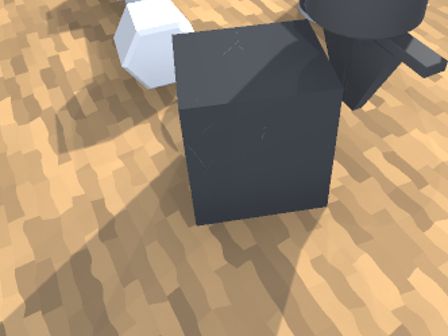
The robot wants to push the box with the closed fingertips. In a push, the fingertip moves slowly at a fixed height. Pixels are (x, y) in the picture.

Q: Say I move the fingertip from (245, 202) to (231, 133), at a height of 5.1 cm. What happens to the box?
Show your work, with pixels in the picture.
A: In the picture, it goes mostly up.
The center of mass is at (251, 123). Projected to the push's height, it's at (251, 112).
The push's line passes left of the center of mass.
Pushing up, left of the center of mass, turns it clockwise.
Answer: It slides, and turns clockwise by about 30° (seen from above).
